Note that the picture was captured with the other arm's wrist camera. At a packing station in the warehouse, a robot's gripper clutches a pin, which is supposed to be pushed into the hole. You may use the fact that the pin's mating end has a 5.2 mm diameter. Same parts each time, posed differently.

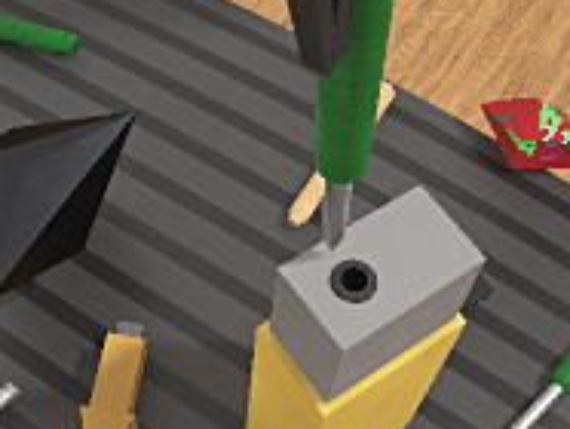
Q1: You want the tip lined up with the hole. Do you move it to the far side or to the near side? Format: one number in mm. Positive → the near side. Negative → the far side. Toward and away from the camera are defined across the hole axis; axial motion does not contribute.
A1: 5
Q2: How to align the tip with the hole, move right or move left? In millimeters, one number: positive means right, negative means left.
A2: 7
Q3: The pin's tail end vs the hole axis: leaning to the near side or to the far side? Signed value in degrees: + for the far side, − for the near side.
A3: -6.3
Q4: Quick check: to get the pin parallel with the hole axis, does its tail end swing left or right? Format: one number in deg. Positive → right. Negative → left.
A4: 2.5
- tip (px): [331, 249]
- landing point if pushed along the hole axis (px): [330, 252]
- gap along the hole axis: 1 mm

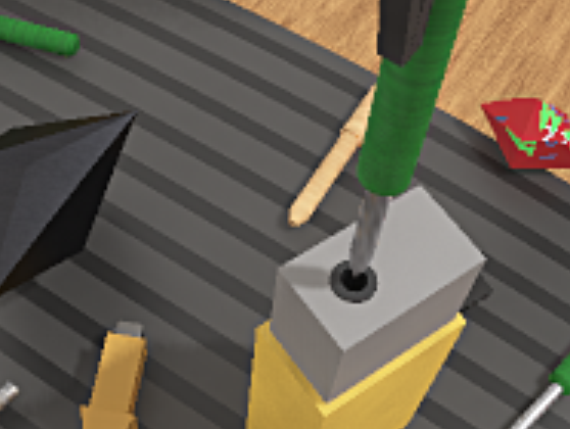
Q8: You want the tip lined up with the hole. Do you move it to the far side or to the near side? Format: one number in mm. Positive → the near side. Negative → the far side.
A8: 0
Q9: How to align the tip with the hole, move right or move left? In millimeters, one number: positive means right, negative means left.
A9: 0
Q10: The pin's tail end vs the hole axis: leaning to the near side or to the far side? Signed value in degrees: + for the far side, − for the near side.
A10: 0.0
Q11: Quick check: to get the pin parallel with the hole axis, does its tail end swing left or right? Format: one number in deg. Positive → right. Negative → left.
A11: 0.0
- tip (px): [355, 275]
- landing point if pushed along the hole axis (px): [354, 279]
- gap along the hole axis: 2 mm
